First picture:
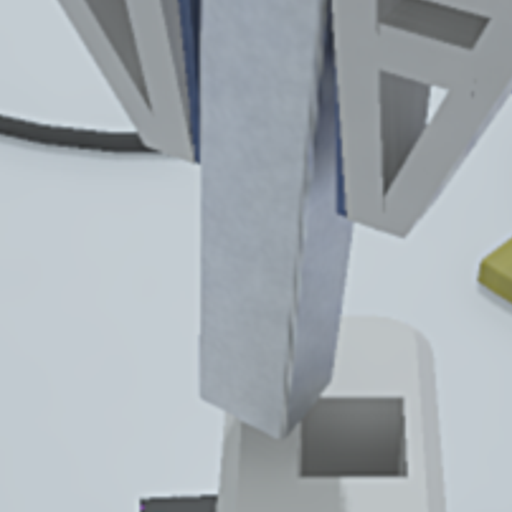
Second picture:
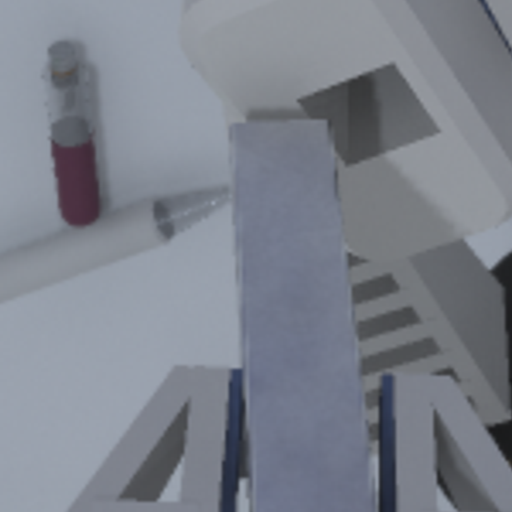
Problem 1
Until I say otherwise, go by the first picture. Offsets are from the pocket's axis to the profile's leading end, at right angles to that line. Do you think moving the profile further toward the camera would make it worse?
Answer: No

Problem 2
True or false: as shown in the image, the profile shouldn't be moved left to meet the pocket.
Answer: True

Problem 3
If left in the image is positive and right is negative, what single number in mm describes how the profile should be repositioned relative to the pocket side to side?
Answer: -8 mm

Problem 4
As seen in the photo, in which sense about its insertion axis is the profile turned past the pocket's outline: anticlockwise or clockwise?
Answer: clockwise

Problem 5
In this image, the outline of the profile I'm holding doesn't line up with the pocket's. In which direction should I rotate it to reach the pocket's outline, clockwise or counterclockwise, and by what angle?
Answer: Counterclockwise, 30°.

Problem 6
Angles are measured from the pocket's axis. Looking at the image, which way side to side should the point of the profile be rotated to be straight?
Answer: Right

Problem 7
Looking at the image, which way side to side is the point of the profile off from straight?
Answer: Left

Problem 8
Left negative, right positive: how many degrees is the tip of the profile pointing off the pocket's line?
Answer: -5°

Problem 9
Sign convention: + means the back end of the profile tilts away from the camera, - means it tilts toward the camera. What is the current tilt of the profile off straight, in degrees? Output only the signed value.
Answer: -3

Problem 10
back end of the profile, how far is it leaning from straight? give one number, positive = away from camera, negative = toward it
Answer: -3°
